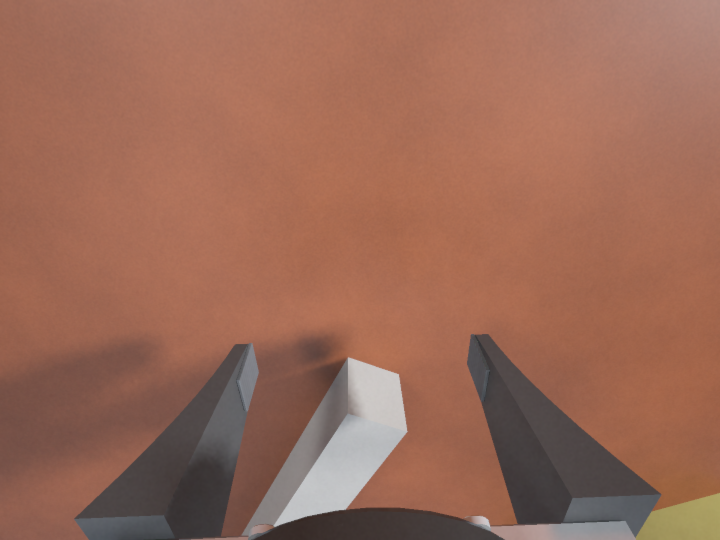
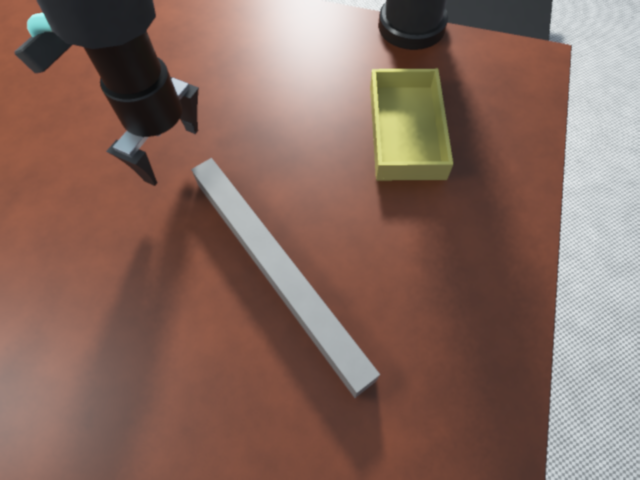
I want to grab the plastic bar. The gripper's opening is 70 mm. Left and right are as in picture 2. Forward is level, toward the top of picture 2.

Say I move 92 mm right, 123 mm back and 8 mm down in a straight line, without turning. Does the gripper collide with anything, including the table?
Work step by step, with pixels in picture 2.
Path of the gripper's tip: (172, 155) to (252, 263)
Height above the table: 29 mm to 21 mm
After 43 mm, a finger hits the plastic bar at (212, 159).
Answer: Yes
